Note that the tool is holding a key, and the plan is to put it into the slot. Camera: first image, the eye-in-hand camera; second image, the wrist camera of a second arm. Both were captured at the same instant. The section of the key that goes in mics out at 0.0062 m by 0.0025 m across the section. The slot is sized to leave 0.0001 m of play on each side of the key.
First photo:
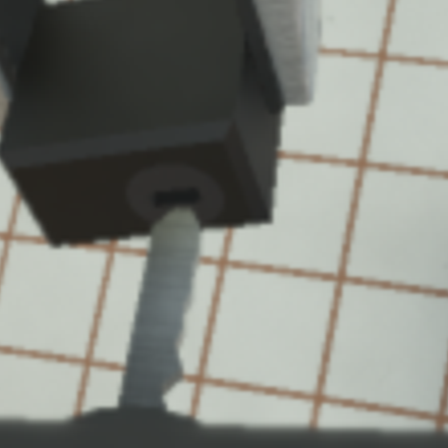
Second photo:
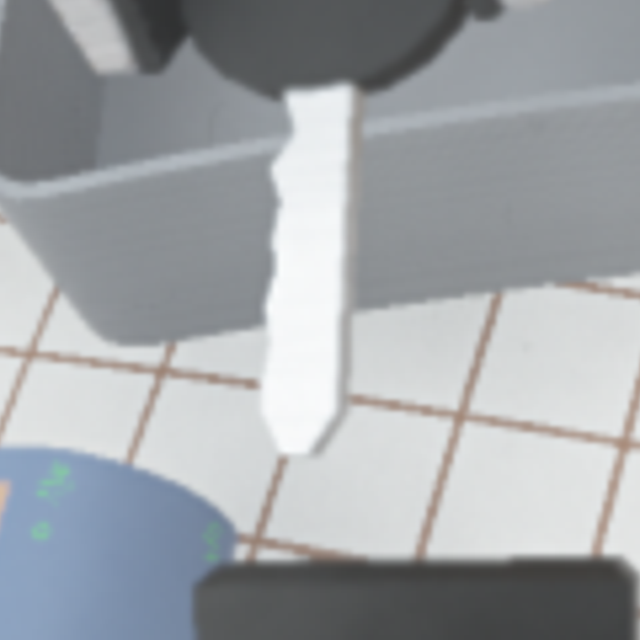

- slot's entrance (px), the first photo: (175, 197)
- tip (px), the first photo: (183, 215)
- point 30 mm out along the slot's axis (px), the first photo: (143, 404)
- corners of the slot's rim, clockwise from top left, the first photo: (147, 193), (196, 187), (203, 201), (153, 207)
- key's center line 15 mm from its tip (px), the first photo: (163, 321)
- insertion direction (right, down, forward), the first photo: [0.05, -0.87, 0.49]
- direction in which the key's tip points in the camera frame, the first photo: [0.08, -0.87, 0.48]
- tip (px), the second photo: (302, 454)
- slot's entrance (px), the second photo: (364, 558)
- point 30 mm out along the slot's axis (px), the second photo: (367, 167)
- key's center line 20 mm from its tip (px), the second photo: (314, 185)
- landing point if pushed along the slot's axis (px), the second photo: (303, 559)
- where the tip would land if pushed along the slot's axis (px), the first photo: (191, 167)
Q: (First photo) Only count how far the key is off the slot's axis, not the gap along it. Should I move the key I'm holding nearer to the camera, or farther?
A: I should move it farther.
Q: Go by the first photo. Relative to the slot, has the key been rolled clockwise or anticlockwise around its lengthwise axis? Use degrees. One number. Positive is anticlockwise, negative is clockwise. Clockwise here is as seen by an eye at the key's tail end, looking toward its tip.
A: -15
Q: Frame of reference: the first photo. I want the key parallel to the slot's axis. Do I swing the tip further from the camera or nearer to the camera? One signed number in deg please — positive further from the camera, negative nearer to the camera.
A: 1
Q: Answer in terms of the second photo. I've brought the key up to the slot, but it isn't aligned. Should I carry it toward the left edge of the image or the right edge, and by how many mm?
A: The right edge, 5 mm
